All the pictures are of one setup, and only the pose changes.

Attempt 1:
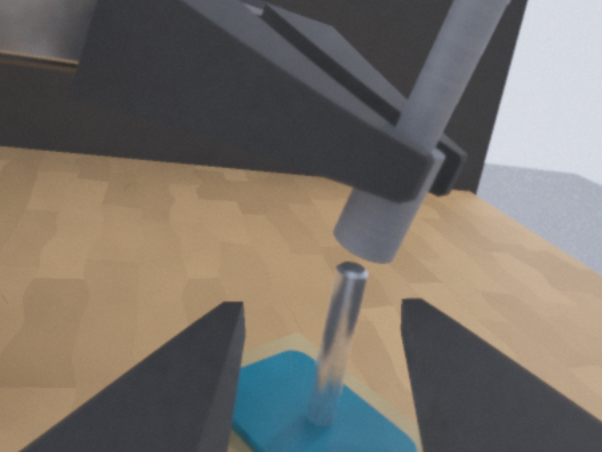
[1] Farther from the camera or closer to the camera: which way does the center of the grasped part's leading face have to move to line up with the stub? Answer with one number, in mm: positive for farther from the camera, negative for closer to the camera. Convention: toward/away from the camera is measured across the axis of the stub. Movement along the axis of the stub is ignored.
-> -2.2
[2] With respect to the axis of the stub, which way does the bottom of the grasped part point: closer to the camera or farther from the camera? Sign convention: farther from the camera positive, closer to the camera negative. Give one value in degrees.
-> 0.8
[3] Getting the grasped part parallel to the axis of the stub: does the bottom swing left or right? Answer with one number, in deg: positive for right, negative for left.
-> 12.2
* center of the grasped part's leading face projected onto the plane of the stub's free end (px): (358, 264)
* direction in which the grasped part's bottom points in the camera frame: [-0.39, 0.89, 0.26]

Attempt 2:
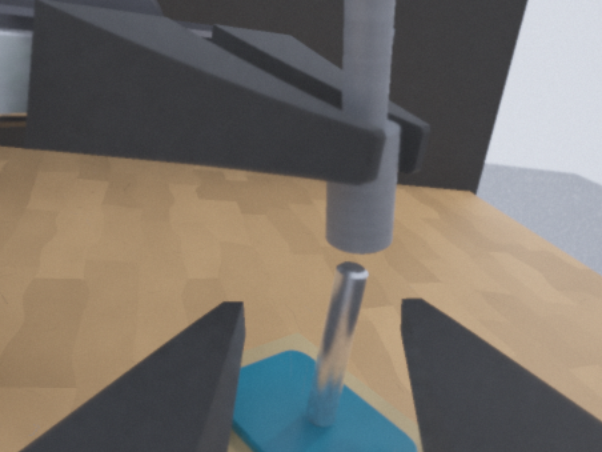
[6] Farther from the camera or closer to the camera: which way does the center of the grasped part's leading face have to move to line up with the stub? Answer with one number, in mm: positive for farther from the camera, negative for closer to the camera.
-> -1.6
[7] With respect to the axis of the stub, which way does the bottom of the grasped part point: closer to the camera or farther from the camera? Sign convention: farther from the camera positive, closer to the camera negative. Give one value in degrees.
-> 8.1
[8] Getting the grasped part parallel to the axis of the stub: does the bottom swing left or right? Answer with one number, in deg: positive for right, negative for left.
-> -8.7
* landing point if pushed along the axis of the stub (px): (352, 263)
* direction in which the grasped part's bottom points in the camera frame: [-0.02, 0.94, 0.34]

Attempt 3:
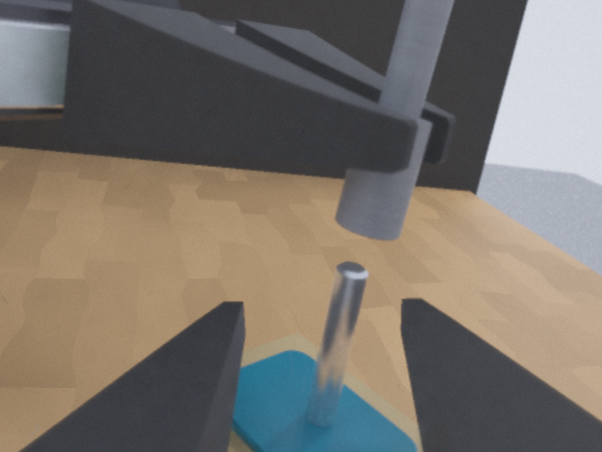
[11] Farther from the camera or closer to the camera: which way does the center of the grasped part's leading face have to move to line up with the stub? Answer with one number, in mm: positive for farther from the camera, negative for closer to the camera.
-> -1.7
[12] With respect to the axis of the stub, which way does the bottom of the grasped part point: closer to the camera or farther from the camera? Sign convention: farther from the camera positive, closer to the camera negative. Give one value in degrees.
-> -4.2
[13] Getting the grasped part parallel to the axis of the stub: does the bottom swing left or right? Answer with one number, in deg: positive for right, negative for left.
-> 2.7
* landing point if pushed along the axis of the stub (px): (358, 265)
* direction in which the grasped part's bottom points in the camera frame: [-0.24, 0.96, 0.16]

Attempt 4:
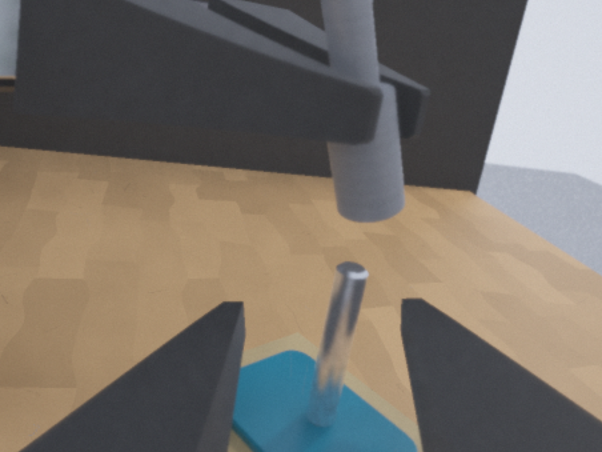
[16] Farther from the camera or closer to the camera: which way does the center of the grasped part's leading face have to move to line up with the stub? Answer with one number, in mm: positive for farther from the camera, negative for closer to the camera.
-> -1.8
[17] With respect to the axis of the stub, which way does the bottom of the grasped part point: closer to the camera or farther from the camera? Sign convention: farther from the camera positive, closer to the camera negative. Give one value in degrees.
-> 12.8
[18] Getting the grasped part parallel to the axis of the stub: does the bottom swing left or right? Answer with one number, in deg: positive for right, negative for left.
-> -17.1
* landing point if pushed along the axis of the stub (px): (357, 264)
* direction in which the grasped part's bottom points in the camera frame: [0.14, 0.91, 0.39]

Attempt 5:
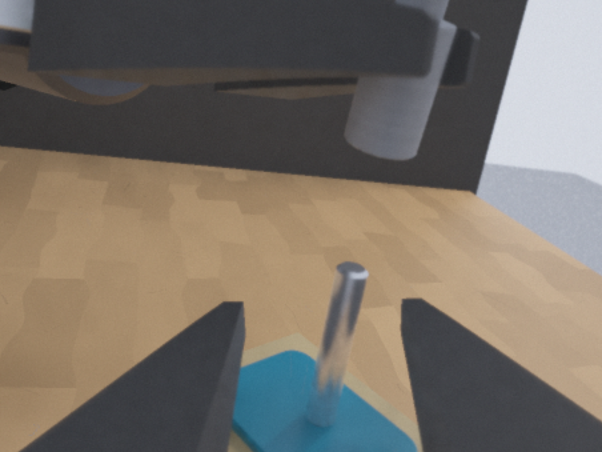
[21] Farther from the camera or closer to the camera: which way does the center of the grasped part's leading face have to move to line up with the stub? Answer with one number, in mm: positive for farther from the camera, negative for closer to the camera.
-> 4.5
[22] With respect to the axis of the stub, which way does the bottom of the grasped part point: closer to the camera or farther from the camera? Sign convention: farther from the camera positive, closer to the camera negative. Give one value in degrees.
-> 8.5
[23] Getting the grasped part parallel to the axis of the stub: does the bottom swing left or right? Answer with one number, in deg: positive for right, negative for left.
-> 3.5
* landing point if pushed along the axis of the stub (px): (350, 276)
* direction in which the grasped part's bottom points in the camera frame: [-0.23, 0.90, 0.37]

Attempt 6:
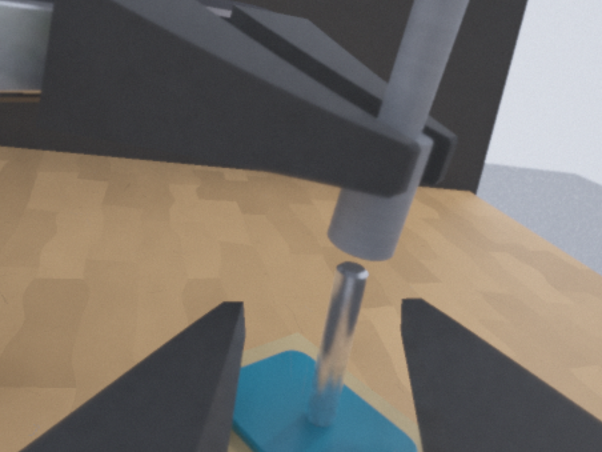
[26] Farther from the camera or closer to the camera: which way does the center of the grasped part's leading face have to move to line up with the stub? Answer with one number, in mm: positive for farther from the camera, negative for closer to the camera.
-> 2.5
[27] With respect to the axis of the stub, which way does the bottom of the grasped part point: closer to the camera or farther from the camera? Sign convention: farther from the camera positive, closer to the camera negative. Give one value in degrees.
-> 2.4
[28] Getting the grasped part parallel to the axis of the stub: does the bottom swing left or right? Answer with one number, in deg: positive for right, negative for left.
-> 5.5
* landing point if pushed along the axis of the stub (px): (353, 272)
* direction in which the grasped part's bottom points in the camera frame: [-0.27, 0.92, 0.28]
